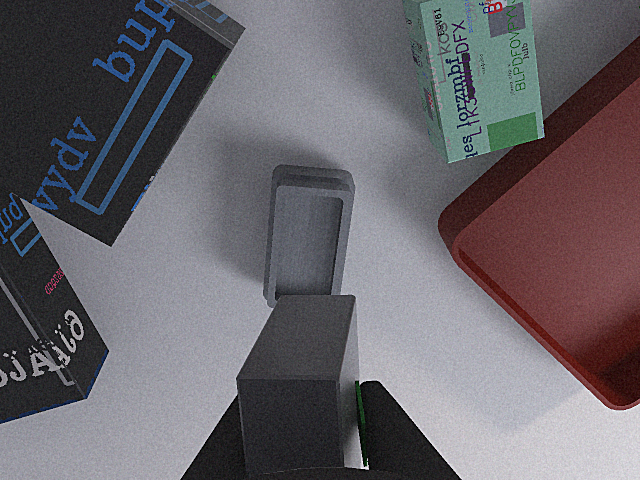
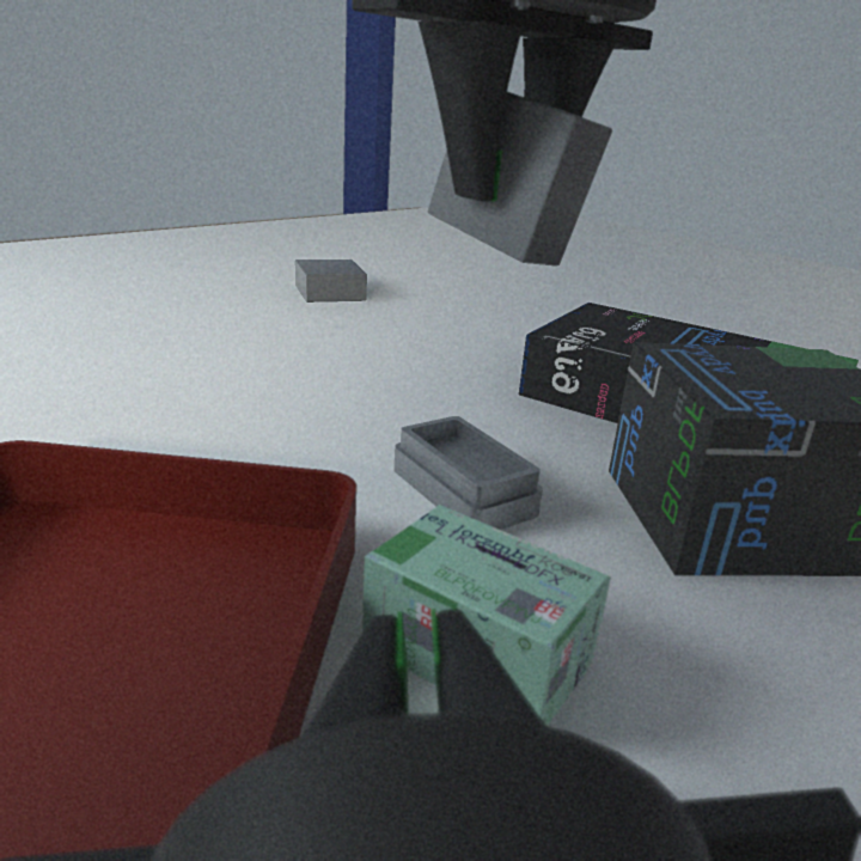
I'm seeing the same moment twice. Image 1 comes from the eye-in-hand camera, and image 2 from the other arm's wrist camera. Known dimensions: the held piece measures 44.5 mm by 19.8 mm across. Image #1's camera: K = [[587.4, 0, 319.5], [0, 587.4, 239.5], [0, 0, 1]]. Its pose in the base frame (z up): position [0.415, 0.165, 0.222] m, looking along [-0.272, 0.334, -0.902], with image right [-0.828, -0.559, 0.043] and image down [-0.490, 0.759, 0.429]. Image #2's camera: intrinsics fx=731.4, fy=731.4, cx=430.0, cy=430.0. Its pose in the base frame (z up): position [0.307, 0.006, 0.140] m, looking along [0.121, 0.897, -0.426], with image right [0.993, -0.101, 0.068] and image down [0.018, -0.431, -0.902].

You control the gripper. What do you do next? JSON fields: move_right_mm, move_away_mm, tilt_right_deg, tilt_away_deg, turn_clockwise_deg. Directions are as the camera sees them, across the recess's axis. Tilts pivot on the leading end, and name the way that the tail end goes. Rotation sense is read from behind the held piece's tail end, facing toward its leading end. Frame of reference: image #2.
{"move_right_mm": -0.8, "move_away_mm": 3.7, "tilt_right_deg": -14, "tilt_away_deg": 0, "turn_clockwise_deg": 10}
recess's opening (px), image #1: [307, 252]
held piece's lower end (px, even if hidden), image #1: [322, 372]
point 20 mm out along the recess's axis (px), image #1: [309, 277]
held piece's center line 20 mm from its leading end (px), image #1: [311, 414]
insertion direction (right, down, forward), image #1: [-0.04, -0.43, 0.90]
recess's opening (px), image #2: [467, 448]
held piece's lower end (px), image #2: [491, 239]
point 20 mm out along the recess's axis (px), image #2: [472, 398]
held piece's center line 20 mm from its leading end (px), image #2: [512, 177]
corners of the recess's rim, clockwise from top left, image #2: [409, 429], [455, 418], [531, 468], [481, 482]
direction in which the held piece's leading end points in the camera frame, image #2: [-0.30, 0.86, 0.42]
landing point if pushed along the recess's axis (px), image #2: [469, 452]
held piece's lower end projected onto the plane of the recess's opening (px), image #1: [312, 244]

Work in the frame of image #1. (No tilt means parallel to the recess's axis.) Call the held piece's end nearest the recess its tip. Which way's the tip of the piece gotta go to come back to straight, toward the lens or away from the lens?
Toward

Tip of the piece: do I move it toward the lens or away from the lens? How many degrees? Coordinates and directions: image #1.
Toward the lens, 10°

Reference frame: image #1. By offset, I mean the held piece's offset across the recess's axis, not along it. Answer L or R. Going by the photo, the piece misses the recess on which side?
R

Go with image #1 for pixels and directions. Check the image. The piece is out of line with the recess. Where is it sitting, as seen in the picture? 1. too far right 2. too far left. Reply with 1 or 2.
1
